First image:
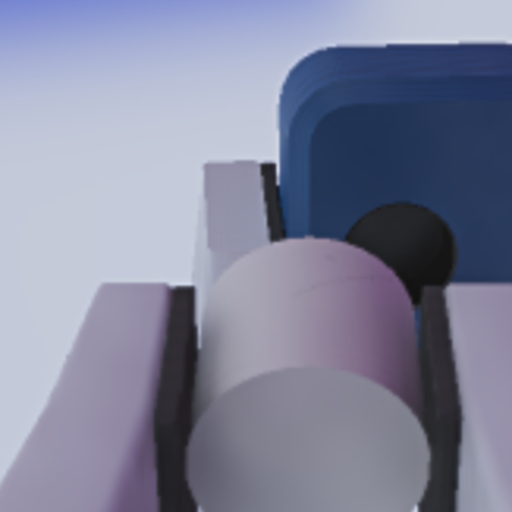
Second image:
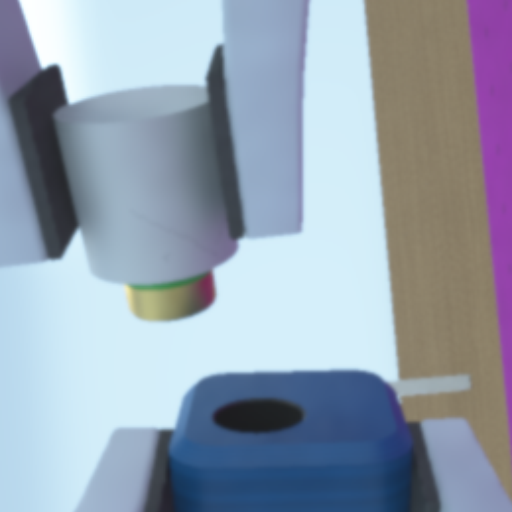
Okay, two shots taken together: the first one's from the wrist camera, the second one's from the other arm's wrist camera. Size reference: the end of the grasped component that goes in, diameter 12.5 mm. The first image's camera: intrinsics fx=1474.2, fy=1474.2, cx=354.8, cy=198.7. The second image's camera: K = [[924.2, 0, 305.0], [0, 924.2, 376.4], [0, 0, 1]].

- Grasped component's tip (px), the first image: [309, 288]
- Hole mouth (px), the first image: [399, 259]
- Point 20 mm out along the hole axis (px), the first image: [428, 337]
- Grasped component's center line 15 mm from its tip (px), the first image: [308, 376]
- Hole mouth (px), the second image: [259, 414]
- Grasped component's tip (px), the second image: [173, 303]
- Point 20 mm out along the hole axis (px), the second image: [253, 277]
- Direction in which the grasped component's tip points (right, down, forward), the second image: [0.10, 0.87, 0.48]
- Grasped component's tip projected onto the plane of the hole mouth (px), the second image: [180, 406]
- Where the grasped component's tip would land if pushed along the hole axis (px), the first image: [296, 230]

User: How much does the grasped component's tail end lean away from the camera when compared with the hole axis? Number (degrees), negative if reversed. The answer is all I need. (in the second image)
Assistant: -8

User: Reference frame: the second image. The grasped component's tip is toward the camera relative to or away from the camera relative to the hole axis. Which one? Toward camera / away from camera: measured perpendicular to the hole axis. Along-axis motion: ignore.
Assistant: Away

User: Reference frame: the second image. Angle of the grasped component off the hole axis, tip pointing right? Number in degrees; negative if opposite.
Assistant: +6

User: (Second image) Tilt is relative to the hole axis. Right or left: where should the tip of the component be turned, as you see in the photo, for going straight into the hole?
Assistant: left

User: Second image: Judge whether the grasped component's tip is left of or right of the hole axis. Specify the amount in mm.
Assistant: Left, 11.1 mm
